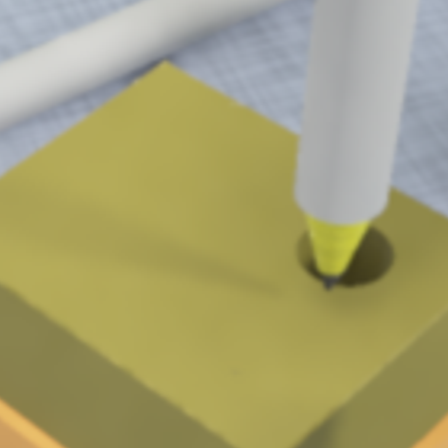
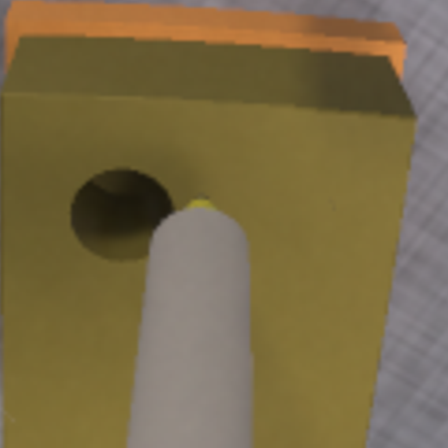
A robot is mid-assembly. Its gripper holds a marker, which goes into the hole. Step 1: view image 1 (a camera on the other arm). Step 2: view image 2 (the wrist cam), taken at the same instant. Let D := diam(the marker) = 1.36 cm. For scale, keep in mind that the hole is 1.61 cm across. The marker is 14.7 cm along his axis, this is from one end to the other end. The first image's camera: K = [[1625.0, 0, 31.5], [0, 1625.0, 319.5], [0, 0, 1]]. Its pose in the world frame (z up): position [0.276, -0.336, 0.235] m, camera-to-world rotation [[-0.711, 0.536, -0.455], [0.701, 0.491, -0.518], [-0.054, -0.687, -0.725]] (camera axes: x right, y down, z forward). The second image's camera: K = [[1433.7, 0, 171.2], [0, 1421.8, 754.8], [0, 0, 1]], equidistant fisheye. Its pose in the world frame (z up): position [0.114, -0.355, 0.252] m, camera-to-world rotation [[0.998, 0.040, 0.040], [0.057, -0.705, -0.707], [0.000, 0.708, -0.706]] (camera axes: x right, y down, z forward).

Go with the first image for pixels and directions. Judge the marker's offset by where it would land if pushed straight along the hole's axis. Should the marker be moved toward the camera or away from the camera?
away from the camera
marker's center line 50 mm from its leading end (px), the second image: (194, 358)
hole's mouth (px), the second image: (122, 215)
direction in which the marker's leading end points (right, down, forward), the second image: [0.04, -0.71, 0.70]
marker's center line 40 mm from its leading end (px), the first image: (355, 81)
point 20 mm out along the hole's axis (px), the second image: (118, 270)
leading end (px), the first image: (328, 287)
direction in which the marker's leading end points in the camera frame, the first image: [0.03, 0.71, 0.70]
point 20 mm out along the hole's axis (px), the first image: (355, 160)
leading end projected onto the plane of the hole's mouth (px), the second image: (201, 188)
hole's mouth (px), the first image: (344, 252)
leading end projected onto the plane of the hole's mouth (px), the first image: (325, 306)
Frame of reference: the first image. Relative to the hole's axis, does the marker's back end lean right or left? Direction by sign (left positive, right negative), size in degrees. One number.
-0.9
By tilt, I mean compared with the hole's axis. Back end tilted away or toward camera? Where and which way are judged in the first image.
away
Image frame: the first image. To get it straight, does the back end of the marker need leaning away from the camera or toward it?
Toward the camera
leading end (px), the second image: (201, 198)
